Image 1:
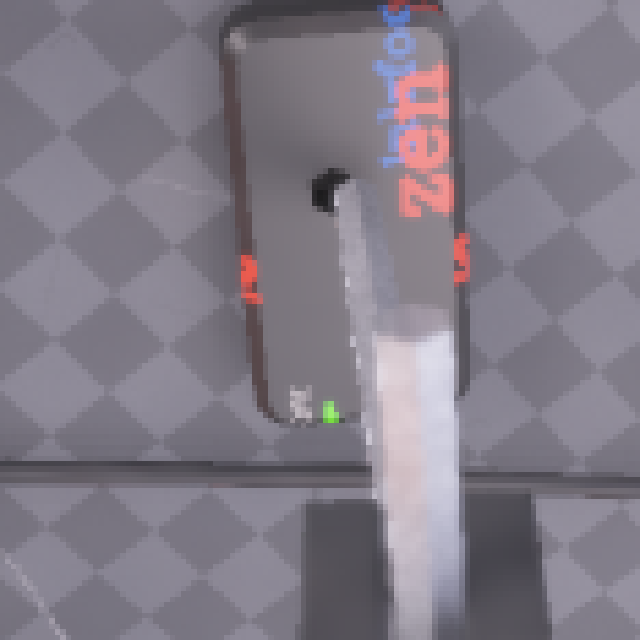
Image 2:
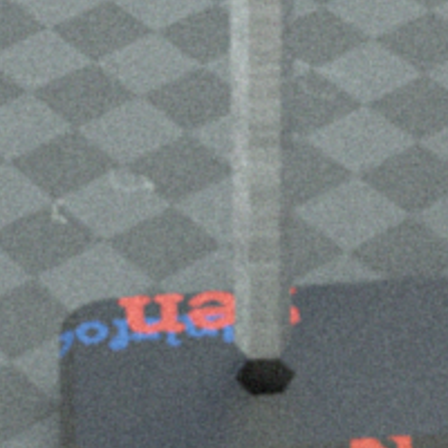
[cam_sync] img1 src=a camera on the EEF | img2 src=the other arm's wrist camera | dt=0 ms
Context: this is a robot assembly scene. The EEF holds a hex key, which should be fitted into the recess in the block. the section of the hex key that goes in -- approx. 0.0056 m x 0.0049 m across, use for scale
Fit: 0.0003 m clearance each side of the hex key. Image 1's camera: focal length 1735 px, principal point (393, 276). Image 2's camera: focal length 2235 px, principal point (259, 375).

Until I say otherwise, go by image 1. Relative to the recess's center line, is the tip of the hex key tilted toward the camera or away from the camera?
Toward
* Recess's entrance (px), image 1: (334, 192)
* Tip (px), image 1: (355, 198)
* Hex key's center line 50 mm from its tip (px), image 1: (395, 434)
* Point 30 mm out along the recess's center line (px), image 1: (357, 308)
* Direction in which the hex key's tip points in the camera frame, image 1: [-0.09, -0.46, 0.88]
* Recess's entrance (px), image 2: (265, 376)
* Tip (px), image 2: (262, 343)
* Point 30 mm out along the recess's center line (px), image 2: (254, 137)
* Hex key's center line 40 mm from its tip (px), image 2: (262, 13)
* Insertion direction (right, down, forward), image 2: [0.03, 0.73, 0.69]
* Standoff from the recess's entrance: 2.4 mm
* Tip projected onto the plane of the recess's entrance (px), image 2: (263, 361)
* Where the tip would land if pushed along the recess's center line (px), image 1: (354, 190)

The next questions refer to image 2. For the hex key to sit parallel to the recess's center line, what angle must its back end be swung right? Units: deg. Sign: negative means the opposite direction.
-2
